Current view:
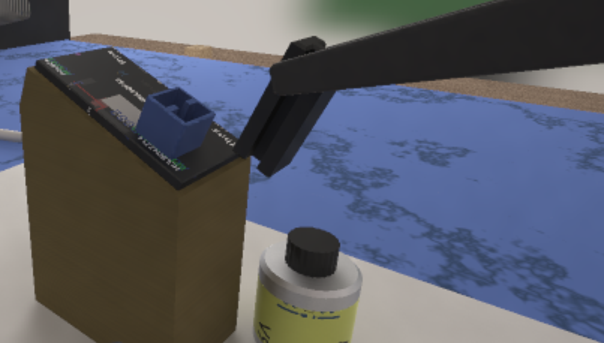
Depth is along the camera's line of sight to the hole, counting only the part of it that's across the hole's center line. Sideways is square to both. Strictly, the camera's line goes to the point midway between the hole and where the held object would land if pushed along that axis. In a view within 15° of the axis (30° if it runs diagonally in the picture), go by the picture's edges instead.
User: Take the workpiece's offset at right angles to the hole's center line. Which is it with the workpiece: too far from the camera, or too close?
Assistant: Too close to the camera, 15.0 mm.
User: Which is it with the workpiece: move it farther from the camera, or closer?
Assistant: Move it farther from the camera, 15.0 mm.
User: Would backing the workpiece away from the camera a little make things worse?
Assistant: No
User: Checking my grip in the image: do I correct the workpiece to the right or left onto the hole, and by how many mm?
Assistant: Left, 32.3 mm
